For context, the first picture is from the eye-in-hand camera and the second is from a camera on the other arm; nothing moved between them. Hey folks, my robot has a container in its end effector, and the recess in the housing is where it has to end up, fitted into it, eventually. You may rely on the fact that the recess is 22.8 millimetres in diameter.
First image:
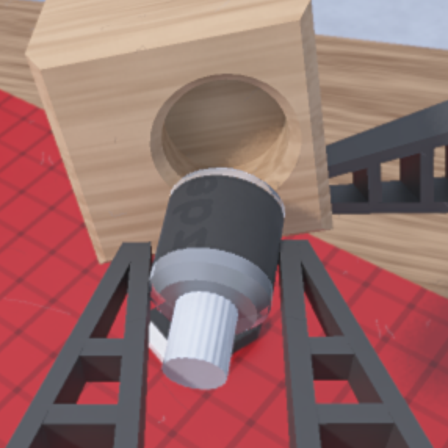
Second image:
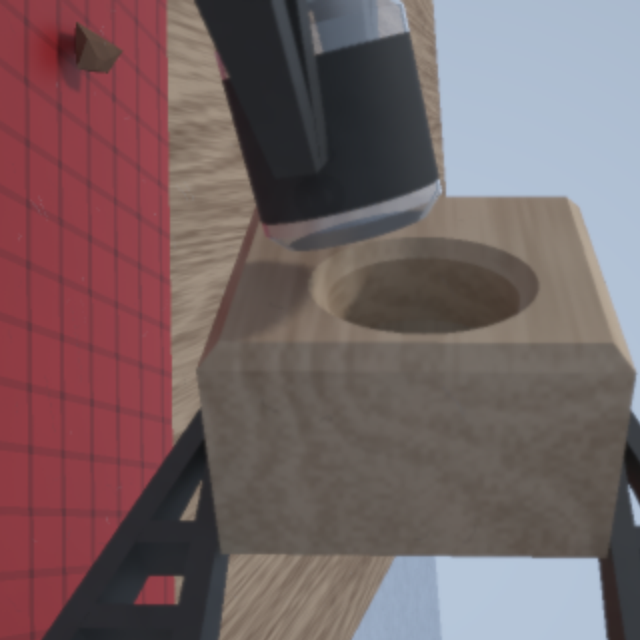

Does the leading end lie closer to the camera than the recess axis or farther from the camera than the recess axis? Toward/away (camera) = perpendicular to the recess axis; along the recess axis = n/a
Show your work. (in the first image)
The first image: leading end at (228, 200), recess at (225, 144)
The second image: leading end at (357, 230), recess at (423, 281)
Let g be the gap along the axis, d the offset away from the first image's camera, and s the offset to the right in the first image
s ≈ 0.2 mm
In the first image it looks 9.6 mm out along the axis: 0.51 g + 0.86 d = 9.6
In the second image it looks 5.7 mm out along the axis: 0.91 g + 0.05 d - 0.41 s = 5.7
Solving: g = 5.9 mm, d = 7.6 mm
Answer: farther

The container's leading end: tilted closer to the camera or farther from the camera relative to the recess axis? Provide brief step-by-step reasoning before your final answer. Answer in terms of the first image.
If it were straight, the container would be seen about 35° from end-on
It's seen about 50° from end-on
Its back end leans 50 - 35 = 15° farther from the camera, so its leading end points closer to the camera
Answer: closer

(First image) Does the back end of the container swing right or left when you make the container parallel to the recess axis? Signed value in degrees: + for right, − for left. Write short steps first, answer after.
Leading end at (228, 200)
30 mm back along its center line: (200, 343)
If it were straight, that would be at (231, 314)
The difference has a component of 33.5 px left
At about 6.46 px/mm, that's 33.5 / 6.46 = 5.2 mm
Its back end leans asin(5.2 / 30) = 10° that way, so its leading end points right
Answer: +10
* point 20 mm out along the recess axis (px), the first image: (227, 210)
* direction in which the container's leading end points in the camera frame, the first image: [0.18, -0.84, 0.51]
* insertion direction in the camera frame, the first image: [0.03, -0.68, 0.73]
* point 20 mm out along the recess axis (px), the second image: (426, 104)
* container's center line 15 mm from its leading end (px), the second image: (323, 92)
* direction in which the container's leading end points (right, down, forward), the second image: [0.23, 0.89, 0.40]
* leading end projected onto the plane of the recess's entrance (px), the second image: (358, 278)
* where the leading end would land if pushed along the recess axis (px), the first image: (227, 181)

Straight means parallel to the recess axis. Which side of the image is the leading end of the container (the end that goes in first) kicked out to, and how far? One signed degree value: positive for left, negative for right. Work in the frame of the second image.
-13°
